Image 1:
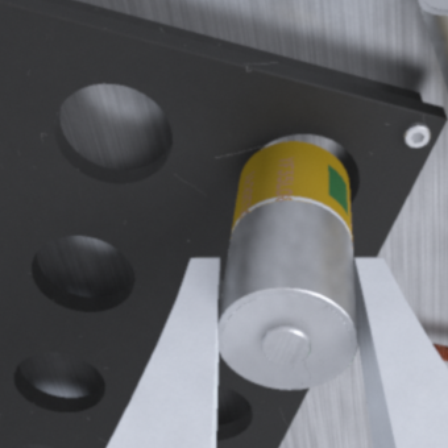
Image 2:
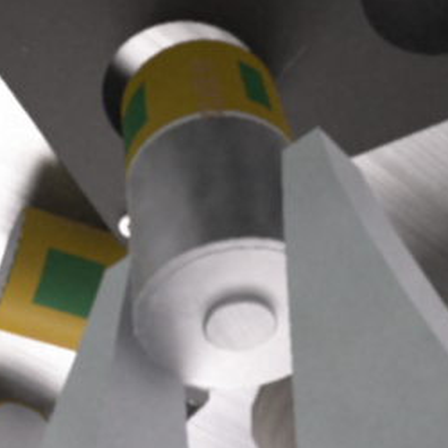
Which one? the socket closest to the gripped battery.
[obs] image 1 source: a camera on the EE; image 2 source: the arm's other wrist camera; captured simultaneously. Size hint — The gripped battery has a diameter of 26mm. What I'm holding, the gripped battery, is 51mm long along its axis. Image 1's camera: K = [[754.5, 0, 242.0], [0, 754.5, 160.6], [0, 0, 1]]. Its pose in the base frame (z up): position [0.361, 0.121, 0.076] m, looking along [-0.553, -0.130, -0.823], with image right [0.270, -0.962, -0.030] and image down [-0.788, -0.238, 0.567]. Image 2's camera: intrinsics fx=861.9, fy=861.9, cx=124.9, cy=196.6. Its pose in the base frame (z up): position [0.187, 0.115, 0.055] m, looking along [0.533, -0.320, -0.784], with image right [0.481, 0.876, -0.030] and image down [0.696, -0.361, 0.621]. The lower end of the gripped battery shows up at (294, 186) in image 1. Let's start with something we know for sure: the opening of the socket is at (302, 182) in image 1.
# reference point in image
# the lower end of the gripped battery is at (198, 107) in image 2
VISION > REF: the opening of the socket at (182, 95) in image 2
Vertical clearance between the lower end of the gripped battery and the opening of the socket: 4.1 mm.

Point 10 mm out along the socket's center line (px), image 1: (303, 208)
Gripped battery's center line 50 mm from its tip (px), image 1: (286, 342)
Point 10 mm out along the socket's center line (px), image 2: (183, 127)
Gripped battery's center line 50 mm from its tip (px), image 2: (239, 320)
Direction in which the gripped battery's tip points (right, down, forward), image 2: [-0.03, -0.61, 0.79]
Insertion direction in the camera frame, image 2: [0.03, -0.62, 0.78]
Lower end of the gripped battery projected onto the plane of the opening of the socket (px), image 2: (197, 94)
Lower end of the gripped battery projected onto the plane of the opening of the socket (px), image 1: (293, 176)
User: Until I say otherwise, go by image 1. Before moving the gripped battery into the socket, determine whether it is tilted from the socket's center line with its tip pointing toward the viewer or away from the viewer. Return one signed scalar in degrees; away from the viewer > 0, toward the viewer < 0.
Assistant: +2
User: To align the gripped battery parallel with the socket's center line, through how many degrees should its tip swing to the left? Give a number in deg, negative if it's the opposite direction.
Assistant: +3
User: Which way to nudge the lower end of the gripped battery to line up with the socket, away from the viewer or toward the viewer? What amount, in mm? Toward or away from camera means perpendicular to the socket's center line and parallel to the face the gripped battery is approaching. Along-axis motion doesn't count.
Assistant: Away, 1.8 mm
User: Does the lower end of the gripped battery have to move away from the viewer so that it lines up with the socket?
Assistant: Yes
